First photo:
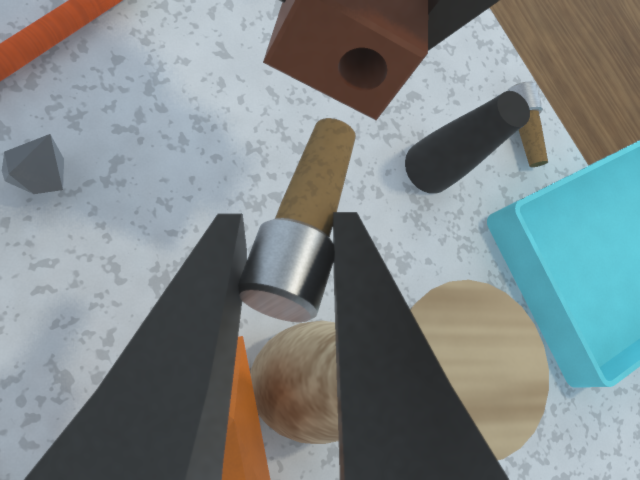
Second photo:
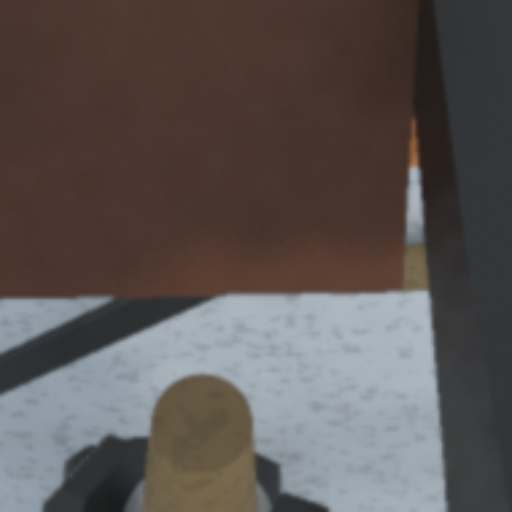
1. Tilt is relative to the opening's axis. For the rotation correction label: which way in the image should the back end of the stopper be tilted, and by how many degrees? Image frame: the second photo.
Right, 2°
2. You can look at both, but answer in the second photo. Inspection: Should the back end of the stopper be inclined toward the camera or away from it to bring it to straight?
The back end should be inclined 17° toward the camera.
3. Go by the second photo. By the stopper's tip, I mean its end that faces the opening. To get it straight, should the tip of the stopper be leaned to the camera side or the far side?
Lean it 17° to the far side.
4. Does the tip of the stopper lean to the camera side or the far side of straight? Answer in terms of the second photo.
It leans to the camera side, by 17°.
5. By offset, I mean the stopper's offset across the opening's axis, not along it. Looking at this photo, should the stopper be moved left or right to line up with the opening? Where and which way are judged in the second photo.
It should be moved right.
